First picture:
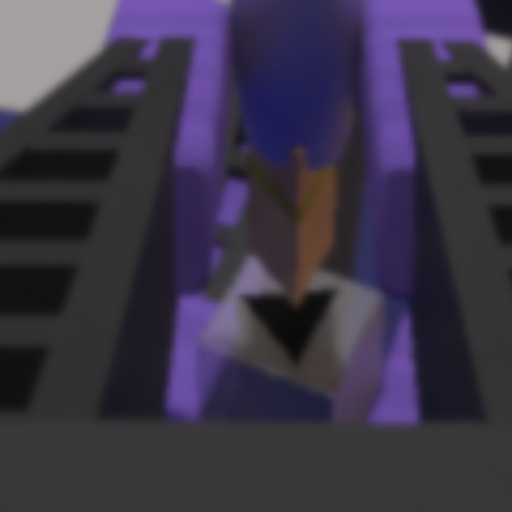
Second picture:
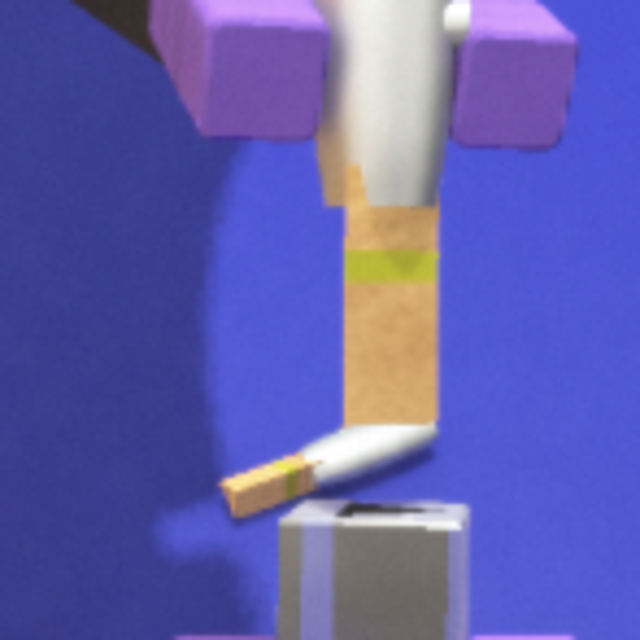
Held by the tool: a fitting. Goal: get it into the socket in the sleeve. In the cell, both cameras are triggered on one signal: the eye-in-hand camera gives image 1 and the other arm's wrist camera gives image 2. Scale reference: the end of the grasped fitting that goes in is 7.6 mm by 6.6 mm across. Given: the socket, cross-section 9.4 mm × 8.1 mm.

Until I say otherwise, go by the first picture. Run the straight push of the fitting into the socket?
Yes. It's lined up and straight, so guide it straight in.
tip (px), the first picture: (292, 267)
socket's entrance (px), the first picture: (291, 316)
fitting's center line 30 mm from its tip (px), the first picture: (296, 20)
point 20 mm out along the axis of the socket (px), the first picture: (293, 164)
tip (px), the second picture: (379, 423)
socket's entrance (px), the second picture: (377, 510)
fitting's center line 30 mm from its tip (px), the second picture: (381, 22)
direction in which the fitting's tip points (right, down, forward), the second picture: [-0.01, 1.00, 0.04]
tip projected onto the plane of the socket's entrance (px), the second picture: (378, 510)
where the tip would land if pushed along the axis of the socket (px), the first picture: (291, 315)
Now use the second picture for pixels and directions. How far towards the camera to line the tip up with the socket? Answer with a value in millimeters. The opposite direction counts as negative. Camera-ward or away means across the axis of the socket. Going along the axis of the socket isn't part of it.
-0.1
